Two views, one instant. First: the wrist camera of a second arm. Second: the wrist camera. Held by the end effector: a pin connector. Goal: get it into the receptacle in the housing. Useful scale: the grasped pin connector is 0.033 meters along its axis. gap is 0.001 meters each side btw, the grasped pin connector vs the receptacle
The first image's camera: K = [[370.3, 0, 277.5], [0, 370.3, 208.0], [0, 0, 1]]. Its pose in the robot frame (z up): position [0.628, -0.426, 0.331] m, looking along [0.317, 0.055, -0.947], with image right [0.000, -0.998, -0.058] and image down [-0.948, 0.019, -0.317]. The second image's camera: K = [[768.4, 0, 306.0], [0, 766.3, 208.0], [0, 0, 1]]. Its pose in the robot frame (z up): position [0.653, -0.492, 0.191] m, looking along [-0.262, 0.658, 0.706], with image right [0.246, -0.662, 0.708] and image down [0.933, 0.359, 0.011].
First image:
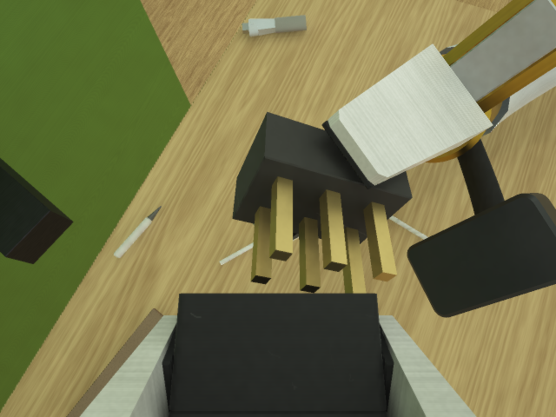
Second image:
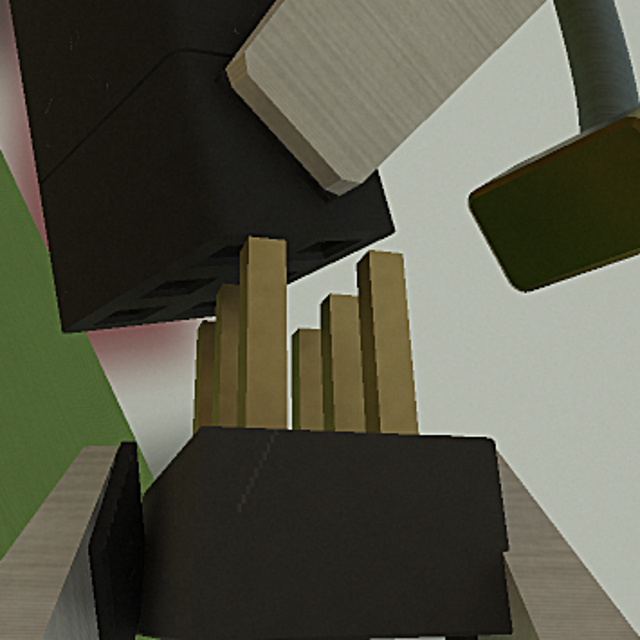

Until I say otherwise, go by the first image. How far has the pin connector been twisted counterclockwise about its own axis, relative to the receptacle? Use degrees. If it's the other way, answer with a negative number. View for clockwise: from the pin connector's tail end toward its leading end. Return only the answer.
21.0
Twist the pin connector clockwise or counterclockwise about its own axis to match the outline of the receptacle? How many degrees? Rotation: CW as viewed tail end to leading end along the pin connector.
Clockwise, 21.0°
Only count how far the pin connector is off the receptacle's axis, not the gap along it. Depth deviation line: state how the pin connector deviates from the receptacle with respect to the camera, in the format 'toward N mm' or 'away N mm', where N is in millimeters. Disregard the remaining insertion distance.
toward 1.1 mm
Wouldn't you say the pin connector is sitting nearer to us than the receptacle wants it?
Yes
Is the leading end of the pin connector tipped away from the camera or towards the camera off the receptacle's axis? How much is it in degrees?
Towards, 17.1°
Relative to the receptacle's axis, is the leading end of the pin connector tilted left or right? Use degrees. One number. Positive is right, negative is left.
-0.1
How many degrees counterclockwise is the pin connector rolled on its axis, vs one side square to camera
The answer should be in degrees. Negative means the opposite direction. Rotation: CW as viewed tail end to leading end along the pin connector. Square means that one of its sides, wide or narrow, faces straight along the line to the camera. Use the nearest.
28.1
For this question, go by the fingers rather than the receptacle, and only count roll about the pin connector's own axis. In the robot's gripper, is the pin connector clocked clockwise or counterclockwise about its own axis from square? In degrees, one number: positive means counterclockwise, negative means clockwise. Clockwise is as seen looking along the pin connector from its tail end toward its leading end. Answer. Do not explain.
-15.9
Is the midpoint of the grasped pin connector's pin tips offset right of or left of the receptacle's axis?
Right
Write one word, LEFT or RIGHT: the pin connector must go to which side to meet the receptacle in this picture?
LEFT
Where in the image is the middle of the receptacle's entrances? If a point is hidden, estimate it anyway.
(277, 299)
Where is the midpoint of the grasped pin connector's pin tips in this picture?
(322, 278)
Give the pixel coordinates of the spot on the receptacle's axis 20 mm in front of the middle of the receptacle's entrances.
(277, 212)
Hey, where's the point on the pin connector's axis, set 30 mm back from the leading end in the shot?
(316, 174)
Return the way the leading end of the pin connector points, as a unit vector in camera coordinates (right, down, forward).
[-0.02, 0.81, -0.59]
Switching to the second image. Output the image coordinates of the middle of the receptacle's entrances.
(221, 284)
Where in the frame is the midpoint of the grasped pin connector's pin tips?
(288, 295)
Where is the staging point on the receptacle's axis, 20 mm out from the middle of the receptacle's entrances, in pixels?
(258, 454)
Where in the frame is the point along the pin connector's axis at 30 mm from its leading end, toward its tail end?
(292, 597)
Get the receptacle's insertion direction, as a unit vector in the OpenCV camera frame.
[-0.24, -0.93, 0.27]
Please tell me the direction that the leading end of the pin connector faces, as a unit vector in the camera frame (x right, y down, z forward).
[-0.02, -0.89, 0.46]
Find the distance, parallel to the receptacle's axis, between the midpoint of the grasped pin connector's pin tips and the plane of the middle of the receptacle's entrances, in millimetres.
4.3 mm
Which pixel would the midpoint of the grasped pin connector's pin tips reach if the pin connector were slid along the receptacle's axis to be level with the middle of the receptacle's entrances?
(279, 259)
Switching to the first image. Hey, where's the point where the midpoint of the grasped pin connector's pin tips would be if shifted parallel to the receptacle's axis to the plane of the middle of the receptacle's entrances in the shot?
(322, 298)
